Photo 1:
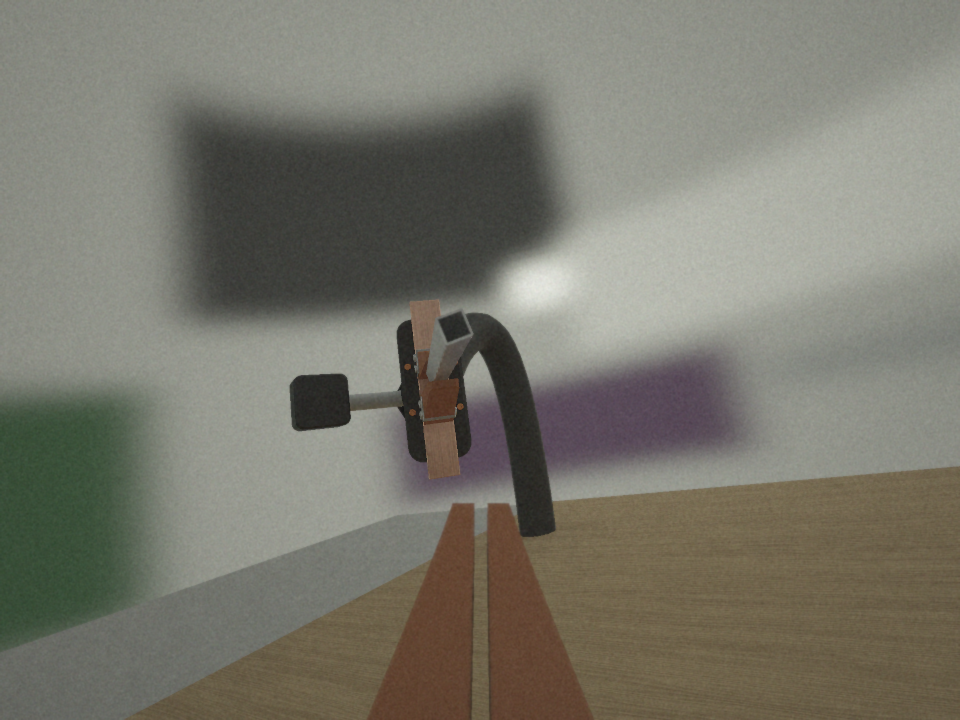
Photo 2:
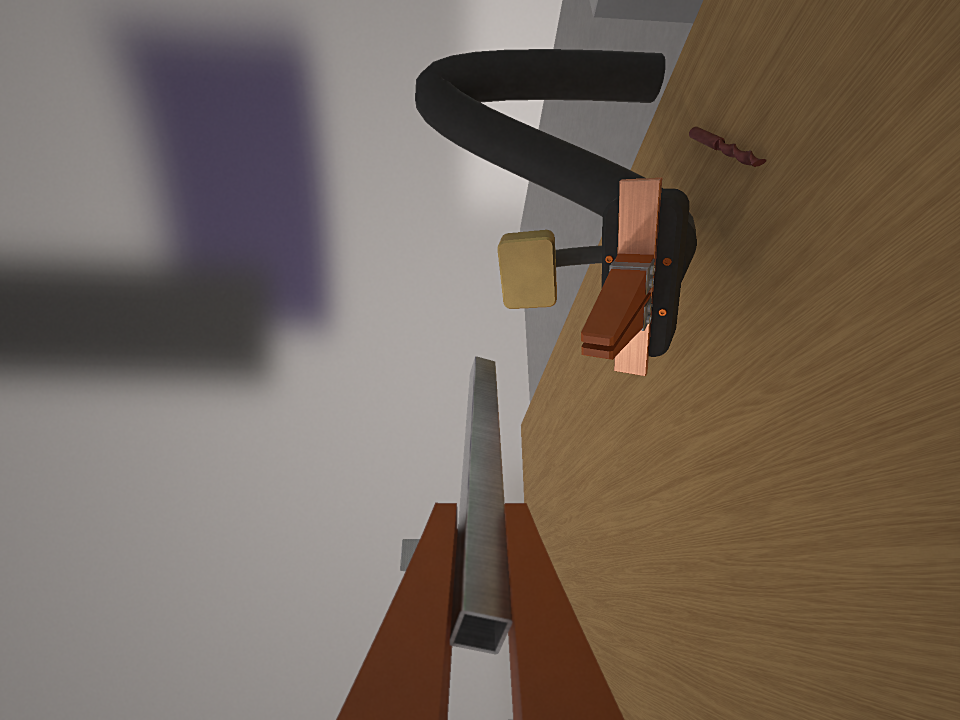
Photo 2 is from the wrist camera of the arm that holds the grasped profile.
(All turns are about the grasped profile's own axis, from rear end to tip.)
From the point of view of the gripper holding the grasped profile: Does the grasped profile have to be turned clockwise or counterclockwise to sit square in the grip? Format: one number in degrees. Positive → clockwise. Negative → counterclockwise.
-15.7
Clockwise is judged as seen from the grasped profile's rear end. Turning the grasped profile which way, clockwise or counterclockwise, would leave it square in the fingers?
counterclockwise
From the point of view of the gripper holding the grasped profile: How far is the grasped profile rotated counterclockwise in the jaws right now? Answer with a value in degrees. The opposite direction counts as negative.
-15.7
